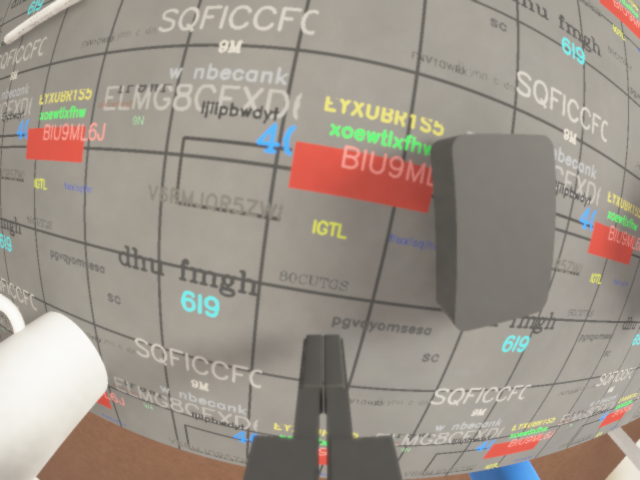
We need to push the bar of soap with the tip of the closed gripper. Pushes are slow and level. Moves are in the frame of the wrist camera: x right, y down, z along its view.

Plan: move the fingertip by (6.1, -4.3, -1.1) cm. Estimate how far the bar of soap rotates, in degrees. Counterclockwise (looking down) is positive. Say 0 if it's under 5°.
0

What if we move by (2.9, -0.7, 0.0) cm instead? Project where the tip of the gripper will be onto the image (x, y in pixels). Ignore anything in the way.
(386, 331)

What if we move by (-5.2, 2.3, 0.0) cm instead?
(216, 385)

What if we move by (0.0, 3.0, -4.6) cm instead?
(324, 467)
